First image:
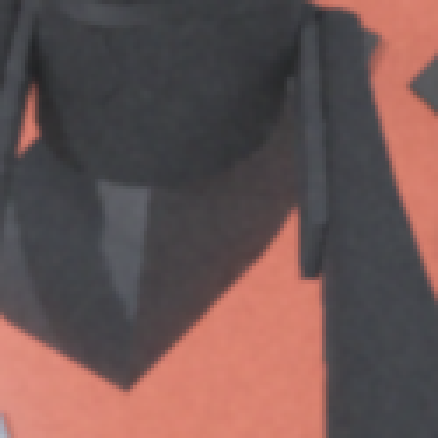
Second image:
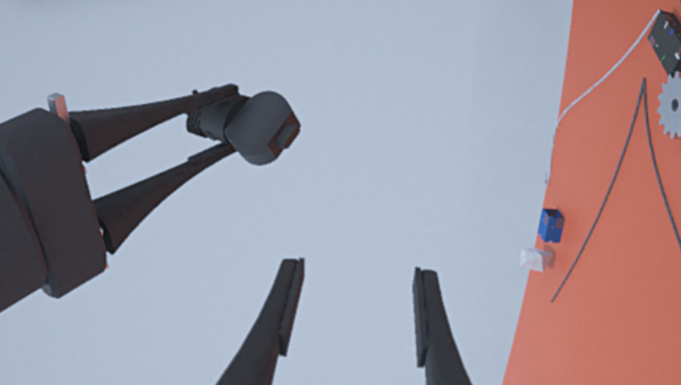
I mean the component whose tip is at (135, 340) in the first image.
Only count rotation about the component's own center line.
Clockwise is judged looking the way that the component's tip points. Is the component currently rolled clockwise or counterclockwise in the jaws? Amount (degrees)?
32 degrees clockwise
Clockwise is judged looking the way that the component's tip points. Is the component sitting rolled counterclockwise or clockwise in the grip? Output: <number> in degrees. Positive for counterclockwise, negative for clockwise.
-32
